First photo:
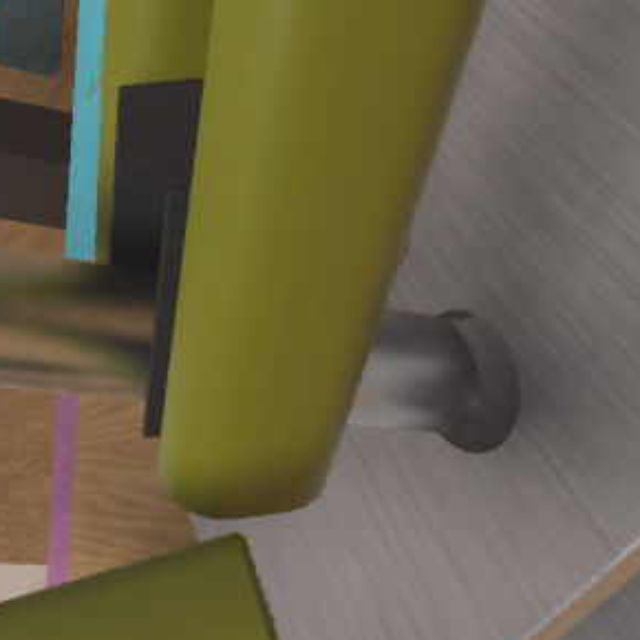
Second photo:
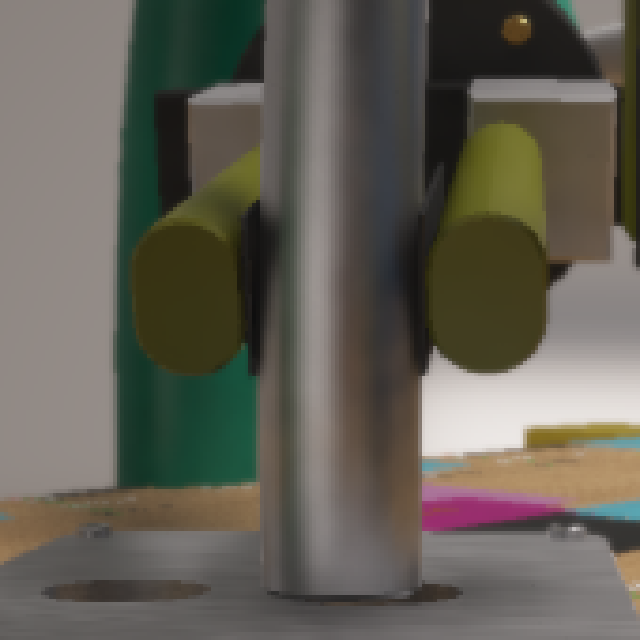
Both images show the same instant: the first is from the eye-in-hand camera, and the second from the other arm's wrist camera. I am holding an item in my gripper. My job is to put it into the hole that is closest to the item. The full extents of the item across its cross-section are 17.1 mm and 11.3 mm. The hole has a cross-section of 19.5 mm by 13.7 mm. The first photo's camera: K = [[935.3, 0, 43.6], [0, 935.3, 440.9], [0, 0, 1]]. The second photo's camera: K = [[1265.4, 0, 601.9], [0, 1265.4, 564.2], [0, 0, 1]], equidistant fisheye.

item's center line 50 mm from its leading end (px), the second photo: (343, 114)
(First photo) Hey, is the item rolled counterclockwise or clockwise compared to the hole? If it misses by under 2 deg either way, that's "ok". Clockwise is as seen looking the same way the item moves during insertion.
ok
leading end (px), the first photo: (439, 373)
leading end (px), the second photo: (341, 592)
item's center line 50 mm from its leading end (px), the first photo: (44, 321)
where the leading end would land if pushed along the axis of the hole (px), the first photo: (442, 373)
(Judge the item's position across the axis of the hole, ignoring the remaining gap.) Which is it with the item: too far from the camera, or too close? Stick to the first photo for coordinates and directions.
Too far from the camera, 4 mm.
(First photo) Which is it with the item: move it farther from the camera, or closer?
Move it closer to the camera, 4 mm.
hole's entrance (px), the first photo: (463, 380)
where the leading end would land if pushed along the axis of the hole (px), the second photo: (341, 595)
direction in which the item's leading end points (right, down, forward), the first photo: [0.94, 0.08, 0.33]
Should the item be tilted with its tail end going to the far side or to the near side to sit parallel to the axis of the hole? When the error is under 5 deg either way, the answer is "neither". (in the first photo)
neither
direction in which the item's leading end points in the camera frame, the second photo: [-0.02, 0.98, 0.17]
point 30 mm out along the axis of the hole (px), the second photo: (371, 308)
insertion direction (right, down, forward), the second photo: [-0.02, 0.99, 0.17]
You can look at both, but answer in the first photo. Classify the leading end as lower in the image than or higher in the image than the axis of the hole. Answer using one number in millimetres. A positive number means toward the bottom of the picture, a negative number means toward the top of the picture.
0
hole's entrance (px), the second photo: (372, 592)
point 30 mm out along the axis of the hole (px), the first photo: (236, 350)
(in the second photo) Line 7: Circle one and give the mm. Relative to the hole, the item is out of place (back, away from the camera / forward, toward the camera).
Forward, toward the camera, 1 mm
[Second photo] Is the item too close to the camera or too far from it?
Too close
